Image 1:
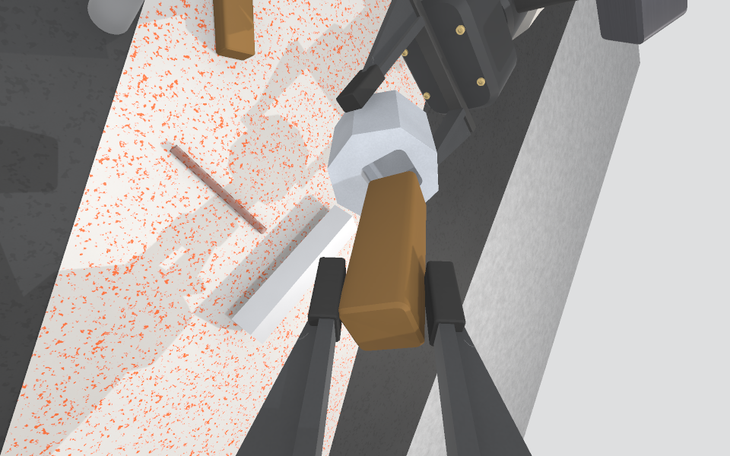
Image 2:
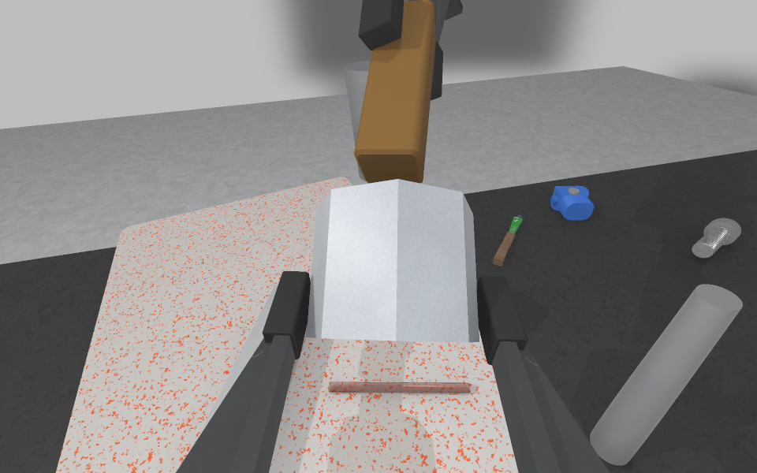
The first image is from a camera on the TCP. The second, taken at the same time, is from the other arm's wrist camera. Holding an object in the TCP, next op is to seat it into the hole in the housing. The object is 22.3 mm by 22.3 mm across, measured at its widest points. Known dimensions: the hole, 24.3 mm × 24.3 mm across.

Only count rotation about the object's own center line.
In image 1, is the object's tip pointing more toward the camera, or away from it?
Away
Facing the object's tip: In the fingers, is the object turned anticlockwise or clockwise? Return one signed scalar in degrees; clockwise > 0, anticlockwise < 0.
22
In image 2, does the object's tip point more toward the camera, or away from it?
Toward
